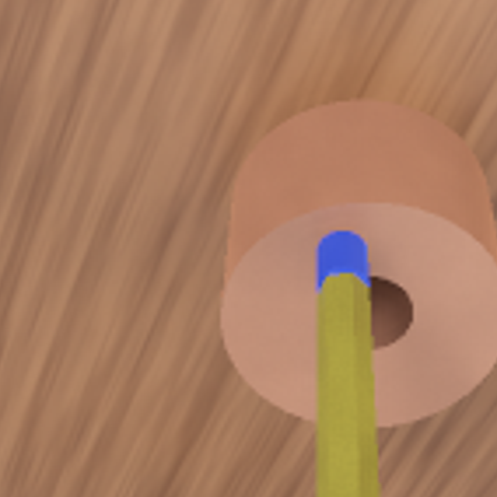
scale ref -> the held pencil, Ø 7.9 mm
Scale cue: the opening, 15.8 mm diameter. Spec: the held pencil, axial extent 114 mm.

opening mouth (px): (366, 313)
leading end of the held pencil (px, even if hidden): (342, 247)
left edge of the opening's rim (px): (318, 315)
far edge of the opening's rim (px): (367, 350)
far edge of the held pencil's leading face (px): (342, 262)
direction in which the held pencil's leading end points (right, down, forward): [0.01, -0.57, 0.82]
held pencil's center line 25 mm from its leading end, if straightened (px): (344, 350)
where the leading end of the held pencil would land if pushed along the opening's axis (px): (342, 243)
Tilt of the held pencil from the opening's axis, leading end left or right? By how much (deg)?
0 degrees
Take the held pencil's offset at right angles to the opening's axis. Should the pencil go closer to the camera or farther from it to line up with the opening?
Farther
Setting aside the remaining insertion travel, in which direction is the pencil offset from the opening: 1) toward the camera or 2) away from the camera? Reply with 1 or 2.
1
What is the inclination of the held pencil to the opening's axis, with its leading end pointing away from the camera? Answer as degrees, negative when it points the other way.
0
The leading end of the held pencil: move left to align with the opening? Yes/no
no
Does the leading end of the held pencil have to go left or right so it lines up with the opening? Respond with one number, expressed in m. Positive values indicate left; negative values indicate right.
-0.0034
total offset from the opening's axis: 0.0149 m
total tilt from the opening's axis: 0 degrees
